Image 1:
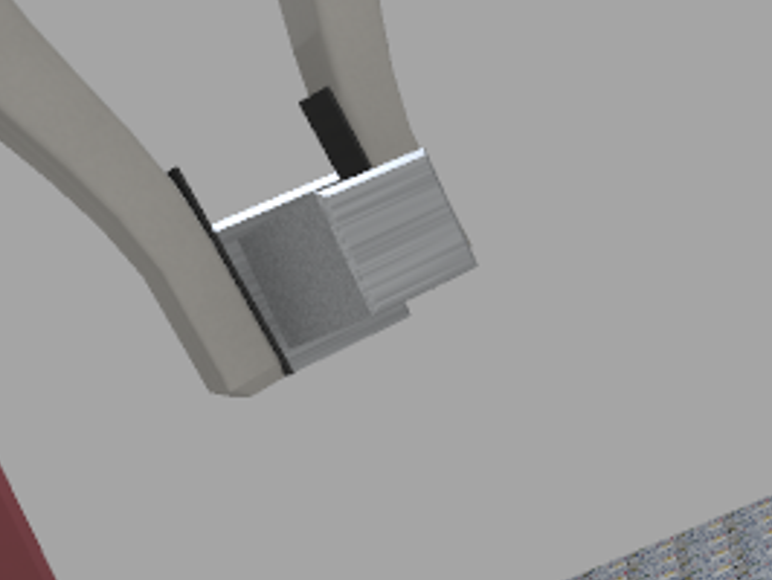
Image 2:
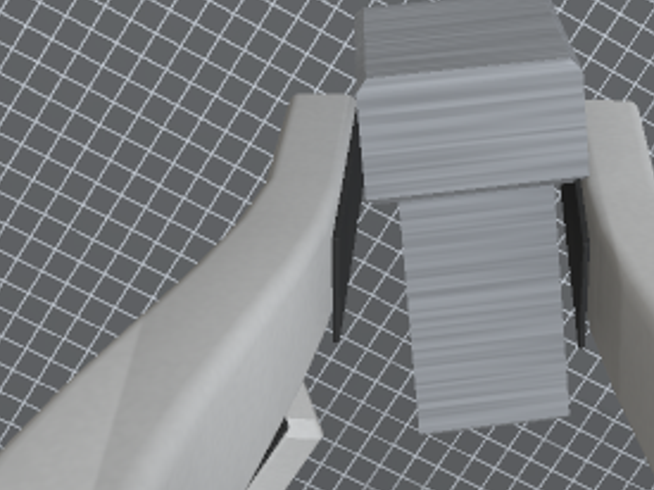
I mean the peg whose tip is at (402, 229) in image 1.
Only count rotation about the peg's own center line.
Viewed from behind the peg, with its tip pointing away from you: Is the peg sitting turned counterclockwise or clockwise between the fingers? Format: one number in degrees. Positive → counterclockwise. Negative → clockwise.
+5.6
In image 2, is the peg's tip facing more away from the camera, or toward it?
away
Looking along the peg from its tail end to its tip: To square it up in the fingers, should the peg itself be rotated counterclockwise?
no
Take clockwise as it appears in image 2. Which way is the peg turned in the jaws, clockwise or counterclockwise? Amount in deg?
5.6° counterclockwise
